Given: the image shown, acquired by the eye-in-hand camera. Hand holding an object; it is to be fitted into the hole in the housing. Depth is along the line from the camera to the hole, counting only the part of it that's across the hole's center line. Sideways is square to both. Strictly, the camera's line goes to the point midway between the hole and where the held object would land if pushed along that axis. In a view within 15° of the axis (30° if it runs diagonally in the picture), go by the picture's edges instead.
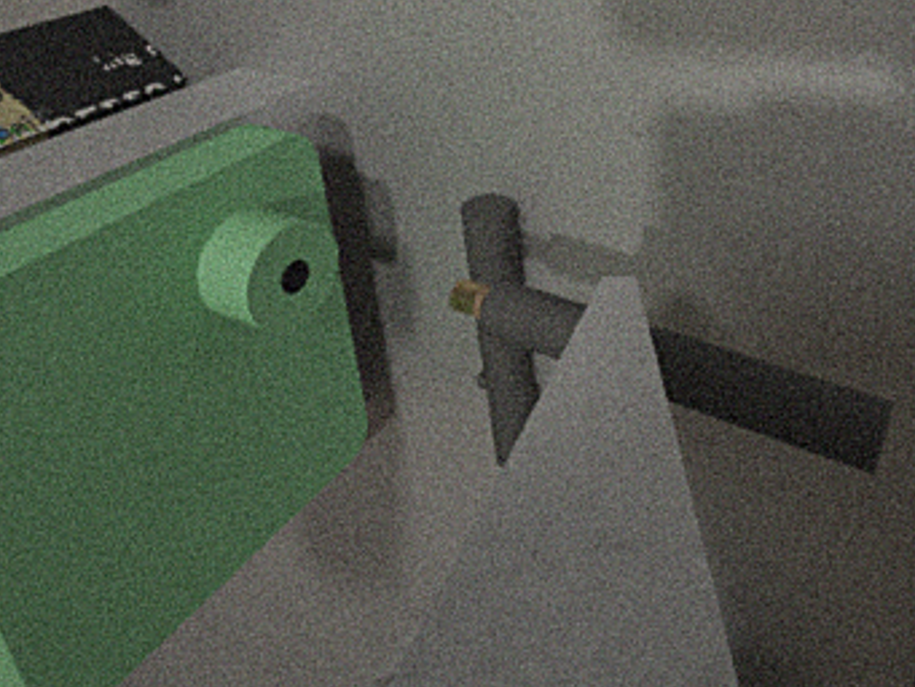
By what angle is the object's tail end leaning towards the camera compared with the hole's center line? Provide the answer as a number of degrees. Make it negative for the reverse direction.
-1

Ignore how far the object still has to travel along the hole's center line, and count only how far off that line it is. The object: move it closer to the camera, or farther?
Closer

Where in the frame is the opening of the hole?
x=295, y=276

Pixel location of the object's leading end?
x=459, y=293

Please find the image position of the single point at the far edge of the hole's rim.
x=307, y=280

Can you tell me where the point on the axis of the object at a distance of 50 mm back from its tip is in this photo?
x=786, y=405

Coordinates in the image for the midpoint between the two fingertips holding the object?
x=620, y=329

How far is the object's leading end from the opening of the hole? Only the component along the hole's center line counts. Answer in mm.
29 mm

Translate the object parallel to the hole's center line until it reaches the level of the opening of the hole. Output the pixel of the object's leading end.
x=313, y=248

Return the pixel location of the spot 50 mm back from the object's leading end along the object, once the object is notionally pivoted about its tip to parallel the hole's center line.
x=787, y=395
